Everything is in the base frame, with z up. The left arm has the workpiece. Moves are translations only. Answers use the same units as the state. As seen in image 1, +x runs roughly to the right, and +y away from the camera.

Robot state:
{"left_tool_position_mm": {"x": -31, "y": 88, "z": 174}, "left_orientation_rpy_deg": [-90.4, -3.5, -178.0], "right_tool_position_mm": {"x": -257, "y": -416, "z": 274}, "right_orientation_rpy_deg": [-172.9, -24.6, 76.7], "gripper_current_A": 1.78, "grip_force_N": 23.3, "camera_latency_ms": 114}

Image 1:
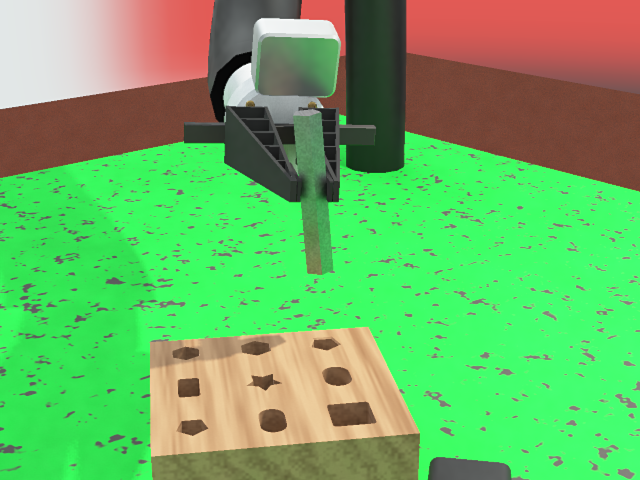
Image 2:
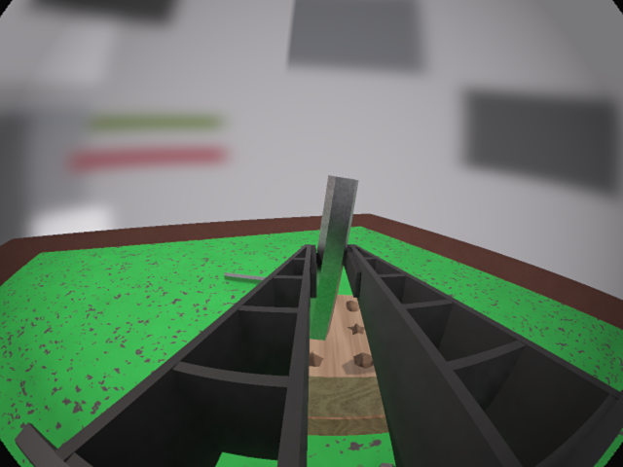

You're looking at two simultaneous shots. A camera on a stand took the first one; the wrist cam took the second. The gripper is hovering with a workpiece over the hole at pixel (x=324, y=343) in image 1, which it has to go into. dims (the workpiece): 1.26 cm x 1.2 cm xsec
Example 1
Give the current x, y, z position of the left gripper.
{"x": -31, "y": 88, "z": 174}

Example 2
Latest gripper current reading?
1.78 A

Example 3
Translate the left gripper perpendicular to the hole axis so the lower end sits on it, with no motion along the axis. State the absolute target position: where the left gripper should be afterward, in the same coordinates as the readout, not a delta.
{"x": -30, "y": 76, "z": 174}
